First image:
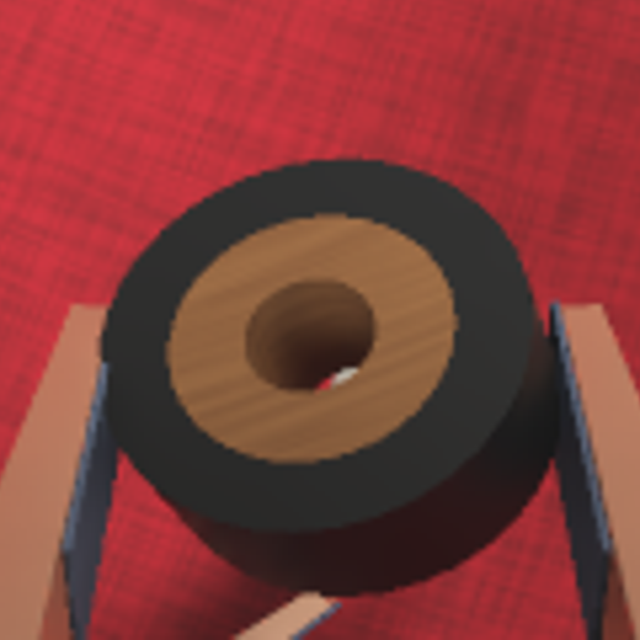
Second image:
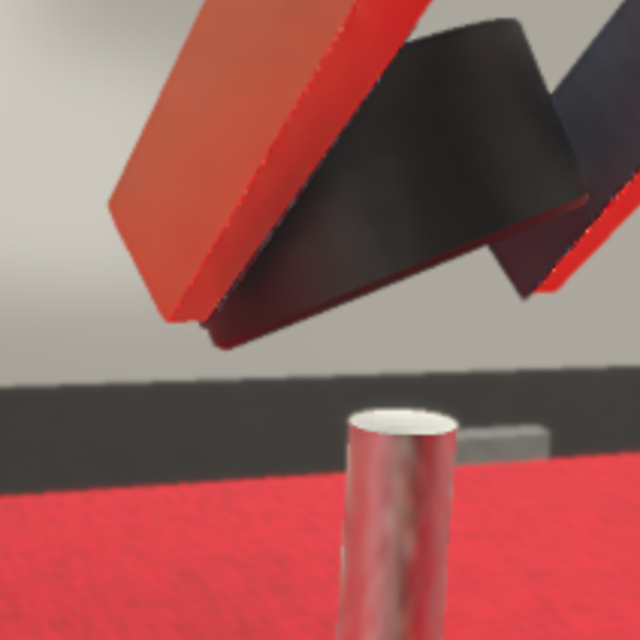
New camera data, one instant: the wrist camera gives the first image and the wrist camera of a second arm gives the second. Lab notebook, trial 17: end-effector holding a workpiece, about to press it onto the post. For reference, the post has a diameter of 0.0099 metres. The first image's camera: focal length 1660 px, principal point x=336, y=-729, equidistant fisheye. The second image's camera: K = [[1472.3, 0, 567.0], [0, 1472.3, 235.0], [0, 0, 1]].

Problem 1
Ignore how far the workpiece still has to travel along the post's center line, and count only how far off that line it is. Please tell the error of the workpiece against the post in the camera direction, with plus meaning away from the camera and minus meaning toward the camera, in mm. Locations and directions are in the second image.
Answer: -6.7 mm

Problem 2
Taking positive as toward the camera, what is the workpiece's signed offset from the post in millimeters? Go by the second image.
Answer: +6.7 mm

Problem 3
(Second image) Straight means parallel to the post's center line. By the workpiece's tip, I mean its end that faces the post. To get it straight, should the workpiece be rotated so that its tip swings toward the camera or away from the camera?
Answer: Away from the camera

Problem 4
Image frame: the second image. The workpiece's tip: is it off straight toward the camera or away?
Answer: Toward, by 7°.
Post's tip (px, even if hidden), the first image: x=410, y=378
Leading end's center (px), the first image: x=360, y=418
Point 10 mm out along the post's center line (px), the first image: x=415, y=371
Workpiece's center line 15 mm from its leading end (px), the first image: x=315, y=344
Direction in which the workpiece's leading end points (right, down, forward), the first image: [0.24, 0.88, 0.41]
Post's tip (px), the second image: x=403, y=422
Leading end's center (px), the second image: x=408, y=276
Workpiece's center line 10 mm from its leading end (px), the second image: x=364, y=170
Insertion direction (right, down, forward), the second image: [-0.07, 0.99, 0.10]
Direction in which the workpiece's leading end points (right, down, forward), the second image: [0.38, 0.93, 0.02]
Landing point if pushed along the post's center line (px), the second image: x=397, y=439
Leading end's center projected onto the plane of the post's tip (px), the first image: x=358, y=425

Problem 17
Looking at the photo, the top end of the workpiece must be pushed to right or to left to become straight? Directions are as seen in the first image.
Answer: right

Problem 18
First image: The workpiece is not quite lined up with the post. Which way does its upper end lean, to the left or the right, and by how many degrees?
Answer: To the left, 14°
